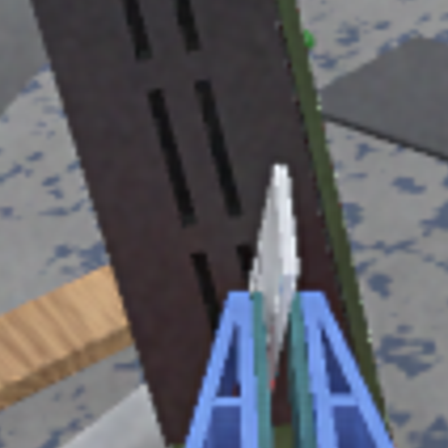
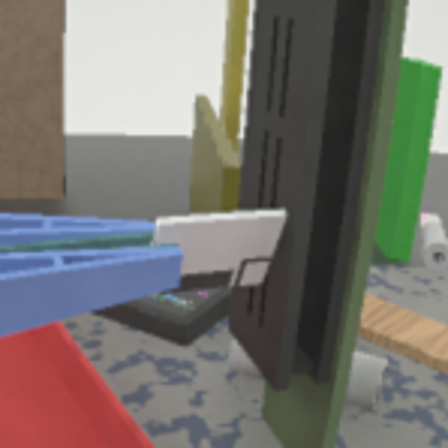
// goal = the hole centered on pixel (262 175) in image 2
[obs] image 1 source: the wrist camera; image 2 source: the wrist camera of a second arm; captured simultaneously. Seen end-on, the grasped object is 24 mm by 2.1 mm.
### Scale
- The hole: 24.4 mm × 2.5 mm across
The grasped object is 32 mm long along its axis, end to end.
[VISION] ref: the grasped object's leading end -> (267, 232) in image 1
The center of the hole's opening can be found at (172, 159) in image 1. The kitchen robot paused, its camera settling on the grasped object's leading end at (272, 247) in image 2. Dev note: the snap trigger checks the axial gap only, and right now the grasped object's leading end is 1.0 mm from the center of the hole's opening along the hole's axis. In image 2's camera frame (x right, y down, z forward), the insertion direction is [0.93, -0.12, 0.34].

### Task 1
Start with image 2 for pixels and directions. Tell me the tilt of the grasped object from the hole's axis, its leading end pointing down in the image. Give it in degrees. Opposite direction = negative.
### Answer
0

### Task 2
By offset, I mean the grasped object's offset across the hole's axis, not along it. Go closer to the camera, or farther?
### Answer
Farther.

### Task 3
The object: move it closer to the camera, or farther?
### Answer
Farther

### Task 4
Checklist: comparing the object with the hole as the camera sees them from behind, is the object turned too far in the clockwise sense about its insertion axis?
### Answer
Yes

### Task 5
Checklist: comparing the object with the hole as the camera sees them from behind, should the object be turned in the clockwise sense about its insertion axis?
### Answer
No

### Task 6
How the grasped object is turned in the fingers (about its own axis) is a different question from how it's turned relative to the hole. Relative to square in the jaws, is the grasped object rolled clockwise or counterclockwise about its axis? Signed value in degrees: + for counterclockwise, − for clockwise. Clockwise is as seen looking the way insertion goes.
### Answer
-9

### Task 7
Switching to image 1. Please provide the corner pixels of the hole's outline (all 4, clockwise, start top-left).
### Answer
(145, 91), (161, 88), (198, 224), (182, 227)

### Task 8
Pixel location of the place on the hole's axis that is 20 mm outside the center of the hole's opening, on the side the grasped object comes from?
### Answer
(167, 223)

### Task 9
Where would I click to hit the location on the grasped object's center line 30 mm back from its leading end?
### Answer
(274, 337)

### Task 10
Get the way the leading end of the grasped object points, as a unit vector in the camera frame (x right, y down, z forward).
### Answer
[-0.04, -0.42, 0.91]

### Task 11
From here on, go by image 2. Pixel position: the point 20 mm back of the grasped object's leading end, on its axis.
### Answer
(198, 254)

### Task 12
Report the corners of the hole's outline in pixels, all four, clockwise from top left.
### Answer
(264, 129), (269, 131), (260, 221), (256, 218)

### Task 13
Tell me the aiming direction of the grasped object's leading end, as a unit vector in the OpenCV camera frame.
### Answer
[0.93, -0.12, 0.35]

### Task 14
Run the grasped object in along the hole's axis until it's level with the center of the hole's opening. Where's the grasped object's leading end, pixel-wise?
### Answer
(276, 247)

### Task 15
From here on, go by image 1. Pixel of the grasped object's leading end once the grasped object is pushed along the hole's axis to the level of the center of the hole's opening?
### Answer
(266, 228)
